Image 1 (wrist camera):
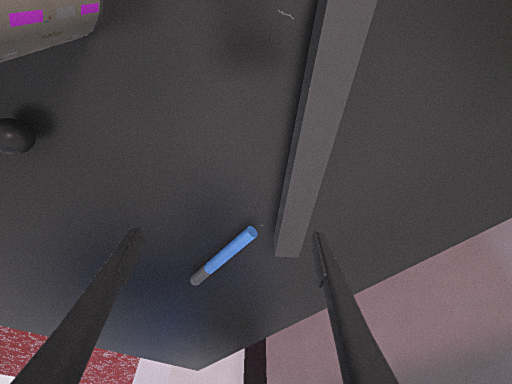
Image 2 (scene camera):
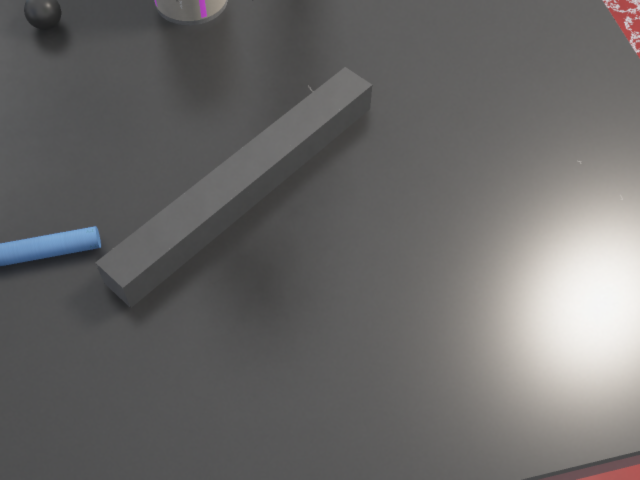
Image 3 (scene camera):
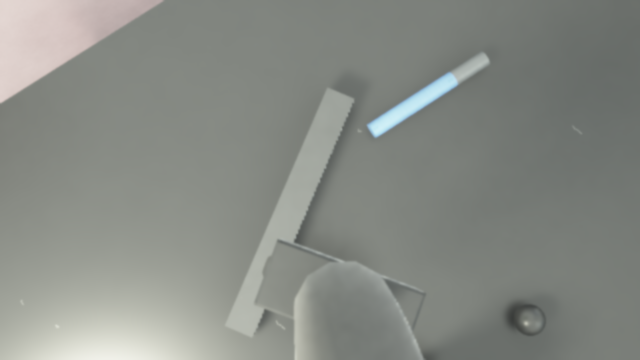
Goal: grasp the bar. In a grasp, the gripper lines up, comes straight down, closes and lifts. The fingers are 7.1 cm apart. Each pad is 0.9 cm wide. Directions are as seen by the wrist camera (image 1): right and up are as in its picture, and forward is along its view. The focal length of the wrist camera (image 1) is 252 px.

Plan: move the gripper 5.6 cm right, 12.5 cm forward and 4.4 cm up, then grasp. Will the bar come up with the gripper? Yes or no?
Yes

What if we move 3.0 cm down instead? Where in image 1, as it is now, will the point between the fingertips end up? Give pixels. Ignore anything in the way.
[227, 307]
